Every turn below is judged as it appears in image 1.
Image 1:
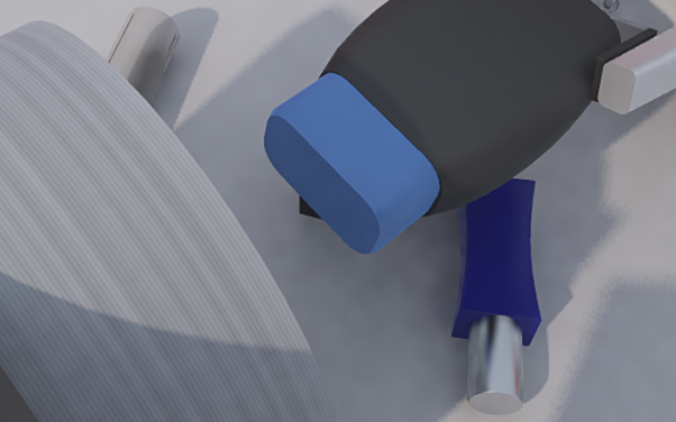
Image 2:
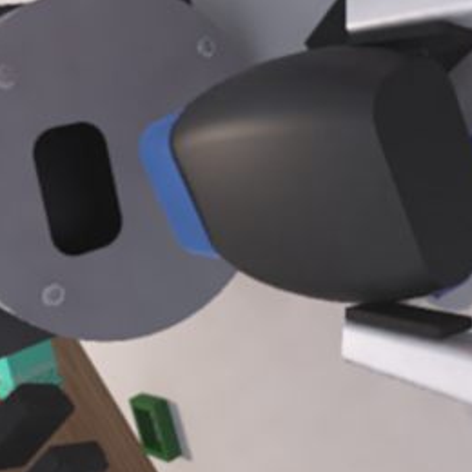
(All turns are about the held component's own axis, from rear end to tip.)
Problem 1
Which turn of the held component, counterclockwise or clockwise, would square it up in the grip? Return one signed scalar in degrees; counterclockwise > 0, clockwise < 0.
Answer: 26
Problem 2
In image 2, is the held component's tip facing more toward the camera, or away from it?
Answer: Away
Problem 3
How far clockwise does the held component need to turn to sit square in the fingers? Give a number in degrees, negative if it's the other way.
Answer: -26
